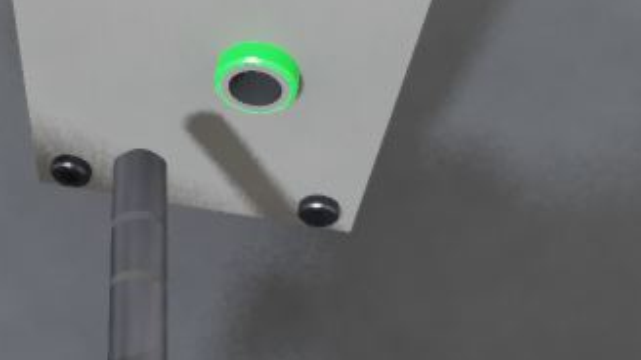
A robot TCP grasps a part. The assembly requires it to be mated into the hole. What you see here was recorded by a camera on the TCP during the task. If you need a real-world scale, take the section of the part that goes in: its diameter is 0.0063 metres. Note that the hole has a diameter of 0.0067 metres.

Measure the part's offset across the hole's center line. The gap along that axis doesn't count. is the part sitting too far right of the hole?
no
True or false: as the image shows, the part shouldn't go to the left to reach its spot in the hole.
True
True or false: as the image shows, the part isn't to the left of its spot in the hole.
False
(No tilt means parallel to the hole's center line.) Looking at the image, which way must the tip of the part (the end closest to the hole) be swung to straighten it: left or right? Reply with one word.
right
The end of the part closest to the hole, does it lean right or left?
It leans left.
